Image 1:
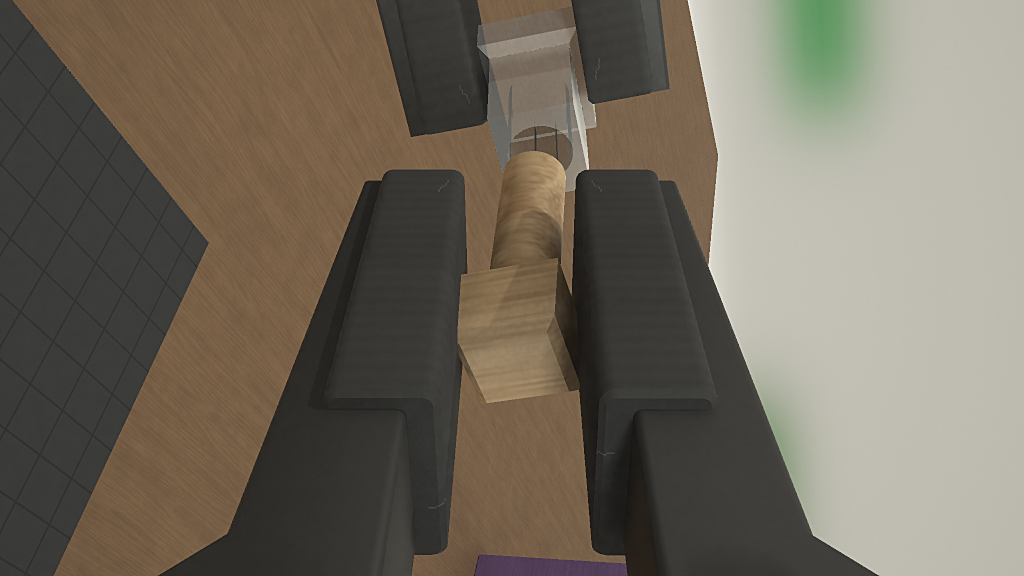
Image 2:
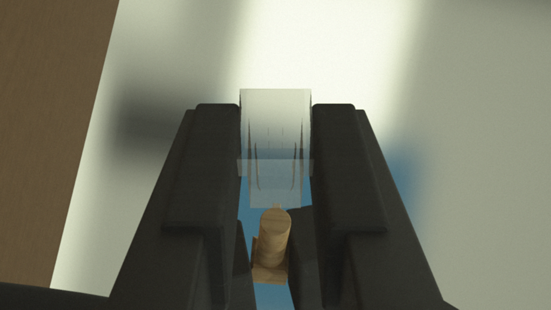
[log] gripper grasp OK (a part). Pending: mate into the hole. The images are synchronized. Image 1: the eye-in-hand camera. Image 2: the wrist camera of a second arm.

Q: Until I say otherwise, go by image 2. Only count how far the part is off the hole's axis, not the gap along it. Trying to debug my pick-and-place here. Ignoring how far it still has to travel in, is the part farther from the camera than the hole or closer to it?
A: Closer
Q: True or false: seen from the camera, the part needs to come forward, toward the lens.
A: False
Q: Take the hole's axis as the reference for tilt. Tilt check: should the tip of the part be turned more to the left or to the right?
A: left
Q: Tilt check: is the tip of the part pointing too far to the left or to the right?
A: right
